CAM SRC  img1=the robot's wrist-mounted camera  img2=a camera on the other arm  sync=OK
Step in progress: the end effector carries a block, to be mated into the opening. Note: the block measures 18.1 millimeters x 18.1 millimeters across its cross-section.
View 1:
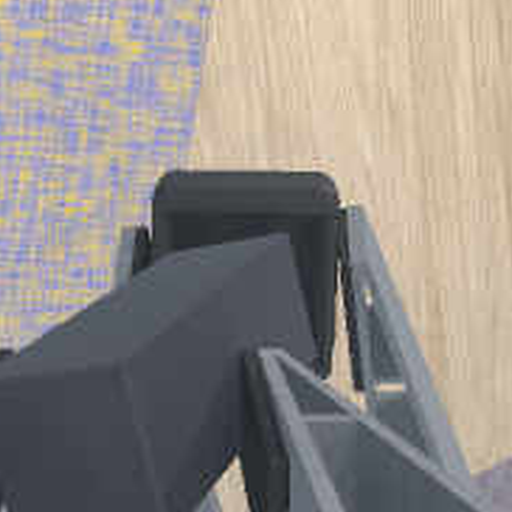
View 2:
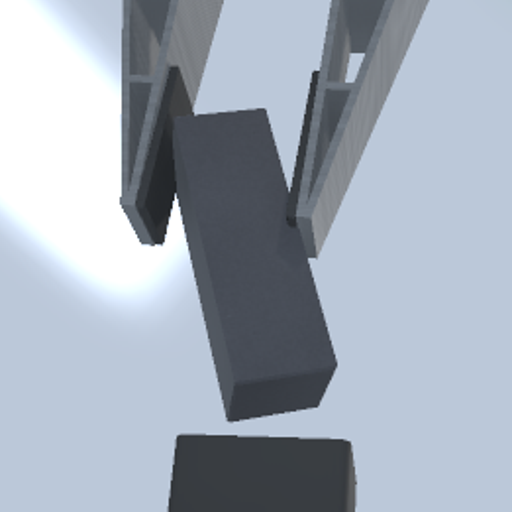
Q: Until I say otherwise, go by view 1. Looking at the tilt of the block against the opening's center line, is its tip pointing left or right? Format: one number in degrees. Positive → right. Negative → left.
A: +17
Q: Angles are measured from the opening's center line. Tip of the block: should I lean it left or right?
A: Left.
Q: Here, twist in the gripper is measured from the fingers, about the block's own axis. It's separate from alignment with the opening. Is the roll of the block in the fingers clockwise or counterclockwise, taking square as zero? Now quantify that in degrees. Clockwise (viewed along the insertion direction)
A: counterclockwise, 15°
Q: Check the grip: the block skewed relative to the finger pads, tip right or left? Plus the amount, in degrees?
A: right, 23°
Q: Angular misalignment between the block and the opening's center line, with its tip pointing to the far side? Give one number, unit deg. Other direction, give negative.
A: -2
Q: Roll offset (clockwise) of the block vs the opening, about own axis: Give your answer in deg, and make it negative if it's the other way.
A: -15
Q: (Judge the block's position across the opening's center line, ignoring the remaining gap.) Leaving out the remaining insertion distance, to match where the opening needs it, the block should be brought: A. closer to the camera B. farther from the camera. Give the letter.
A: B
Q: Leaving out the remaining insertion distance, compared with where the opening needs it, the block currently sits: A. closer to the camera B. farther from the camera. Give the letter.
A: A
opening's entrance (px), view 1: (243, 292)
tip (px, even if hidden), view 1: (243, 302)
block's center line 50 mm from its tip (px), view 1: (94, 435)
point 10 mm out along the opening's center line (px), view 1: (242, 311)
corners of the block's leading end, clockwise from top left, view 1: (175, 254), (285, 234), (314, 351), (203, 365)
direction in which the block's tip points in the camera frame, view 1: [0.40, -0.20, 0.90]
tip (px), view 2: (280, 397)
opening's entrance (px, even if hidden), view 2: (272, 461)
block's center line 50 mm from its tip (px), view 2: (223, 169)
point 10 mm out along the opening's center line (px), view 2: (276, 406)
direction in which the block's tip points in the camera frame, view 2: [0.22, 0.92, -0.33]
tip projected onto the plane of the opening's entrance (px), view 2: (275, 464)
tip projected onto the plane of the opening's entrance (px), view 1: (244, 279)
